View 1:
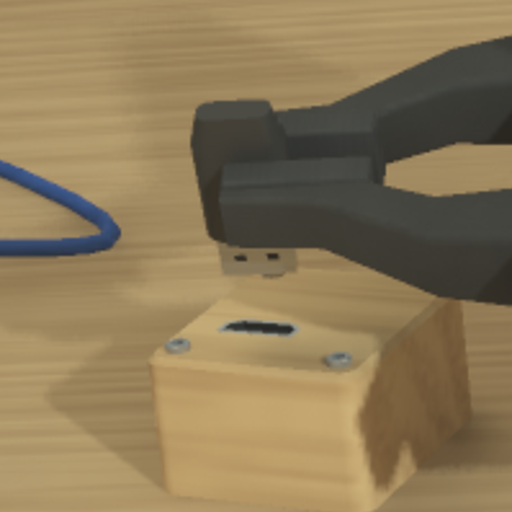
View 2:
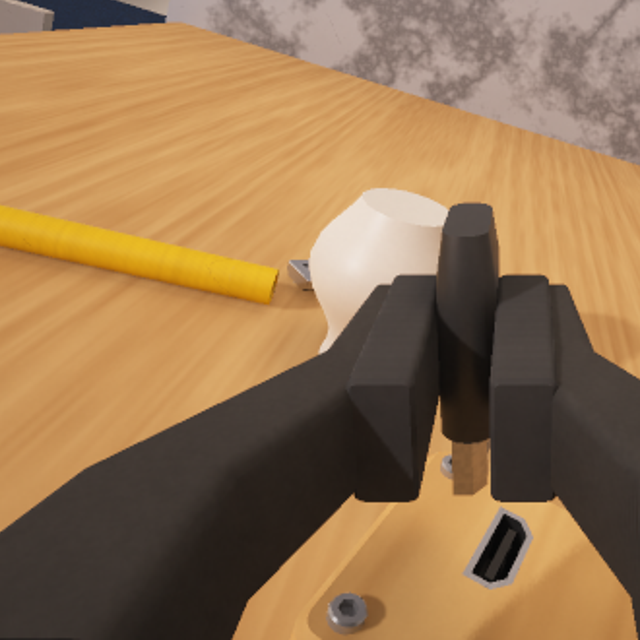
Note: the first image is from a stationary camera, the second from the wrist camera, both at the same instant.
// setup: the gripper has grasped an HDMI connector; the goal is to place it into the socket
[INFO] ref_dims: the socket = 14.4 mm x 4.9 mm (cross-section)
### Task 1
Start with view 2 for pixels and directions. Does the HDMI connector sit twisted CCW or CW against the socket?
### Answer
It sits twisted 19° CCW.

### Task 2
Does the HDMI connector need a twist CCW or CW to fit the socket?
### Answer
It needs a 19° twist CW.

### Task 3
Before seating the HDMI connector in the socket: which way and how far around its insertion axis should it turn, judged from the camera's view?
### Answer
clockwise 19°

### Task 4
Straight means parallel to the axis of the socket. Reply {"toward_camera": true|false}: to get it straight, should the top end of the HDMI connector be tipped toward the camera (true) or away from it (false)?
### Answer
{"toward_camera": false}

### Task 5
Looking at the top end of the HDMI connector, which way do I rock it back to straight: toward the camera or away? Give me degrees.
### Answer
Away from the camera, 4°

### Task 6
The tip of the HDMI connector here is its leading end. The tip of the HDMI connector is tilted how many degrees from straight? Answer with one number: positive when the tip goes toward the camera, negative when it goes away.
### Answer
-4°

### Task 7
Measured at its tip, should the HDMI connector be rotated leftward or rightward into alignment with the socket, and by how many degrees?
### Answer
Leftward, 17°

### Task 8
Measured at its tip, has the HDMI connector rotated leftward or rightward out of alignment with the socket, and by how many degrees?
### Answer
Rightward, 17°

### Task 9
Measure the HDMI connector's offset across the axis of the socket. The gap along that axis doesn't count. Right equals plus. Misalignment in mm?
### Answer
-8.3 mm

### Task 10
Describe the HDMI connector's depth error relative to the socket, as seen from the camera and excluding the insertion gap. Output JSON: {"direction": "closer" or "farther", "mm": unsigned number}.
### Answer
{"direction": "closer", "mm": 4.8}

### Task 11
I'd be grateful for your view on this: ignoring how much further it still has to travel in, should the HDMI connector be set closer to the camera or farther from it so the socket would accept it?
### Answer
farther
